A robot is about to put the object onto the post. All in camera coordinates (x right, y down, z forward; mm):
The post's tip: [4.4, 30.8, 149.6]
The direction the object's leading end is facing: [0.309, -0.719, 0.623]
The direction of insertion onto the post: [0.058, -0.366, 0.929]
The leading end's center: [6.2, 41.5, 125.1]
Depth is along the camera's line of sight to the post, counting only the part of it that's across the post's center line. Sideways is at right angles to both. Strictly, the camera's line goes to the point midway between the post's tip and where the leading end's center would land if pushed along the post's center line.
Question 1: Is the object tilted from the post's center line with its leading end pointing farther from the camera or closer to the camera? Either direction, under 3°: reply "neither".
closer
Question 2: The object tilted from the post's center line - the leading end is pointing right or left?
right
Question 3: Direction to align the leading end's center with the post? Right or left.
left
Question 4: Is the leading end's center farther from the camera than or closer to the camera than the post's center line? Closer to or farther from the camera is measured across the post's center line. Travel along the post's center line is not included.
farther
